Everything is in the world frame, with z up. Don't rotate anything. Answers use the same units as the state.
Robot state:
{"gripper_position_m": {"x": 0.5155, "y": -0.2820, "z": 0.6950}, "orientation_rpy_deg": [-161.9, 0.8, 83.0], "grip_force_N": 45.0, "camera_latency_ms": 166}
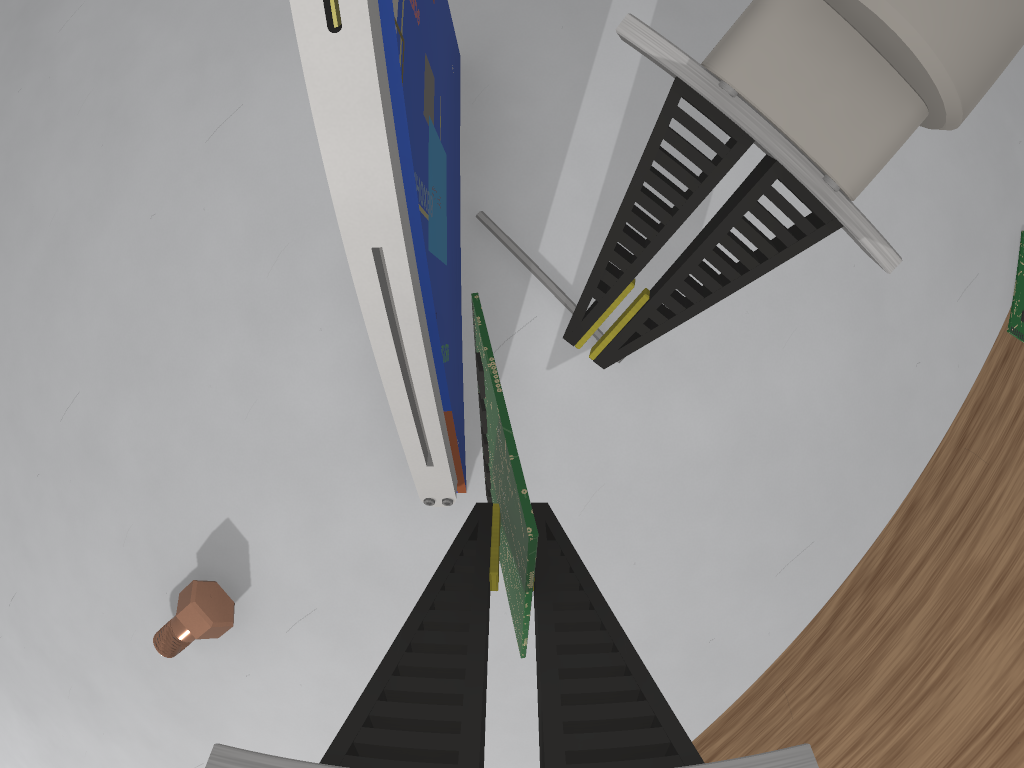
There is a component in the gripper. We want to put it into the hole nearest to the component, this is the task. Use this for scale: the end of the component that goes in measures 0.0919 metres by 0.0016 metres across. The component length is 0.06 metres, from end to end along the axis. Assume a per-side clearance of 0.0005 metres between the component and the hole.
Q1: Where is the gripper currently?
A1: {"x": 0.5155, "y": -0.2820, "z": 0.6950}

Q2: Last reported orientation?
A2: [-161.9, 0.8, 83.0]
